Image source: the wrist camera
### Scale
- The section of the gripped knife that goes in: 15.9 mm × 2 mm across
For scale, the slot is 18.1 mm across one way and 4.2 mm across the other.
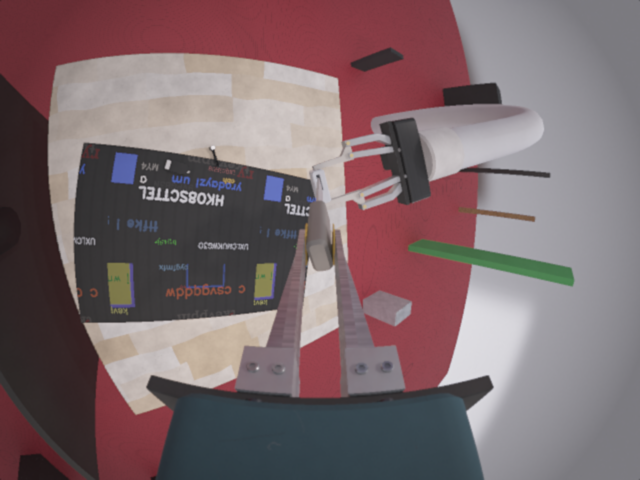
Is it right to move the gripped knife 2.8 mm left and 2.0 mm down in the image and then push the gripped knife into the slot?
No. That move goes the wrong way. Tilt the gripped knife's back end 6° right and 15° up in the image, pivoting on its tip. Move the gripped knife 2.8 mm right and 2.0 mm down in the image. Then slide it straight in.

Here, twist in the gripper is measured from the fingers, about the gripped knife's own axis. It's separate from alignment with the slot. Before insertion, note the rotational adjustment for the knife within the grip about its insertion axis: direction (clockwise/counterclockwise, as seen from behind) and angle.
Clockwise, 14°
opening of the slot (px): [319, 182]
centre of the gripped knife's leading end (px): [319, 182]
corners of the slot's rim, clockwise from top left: [315, 175], [319, 174], [323, 189], [319, 190]
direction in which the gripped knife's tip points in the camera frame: [0.00, -0.54, 0.84]
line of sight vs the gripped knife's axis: 19°

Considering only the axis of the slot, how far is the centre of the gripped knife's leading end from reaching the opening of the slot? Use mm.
Hard to tell from nearly end-on: about 8 to 37 mm. A look from the side would settle it.
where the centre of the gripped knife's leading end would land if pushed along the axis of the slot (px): [317, 180]
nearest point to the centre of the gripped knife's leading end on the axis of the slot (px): [322, 184]
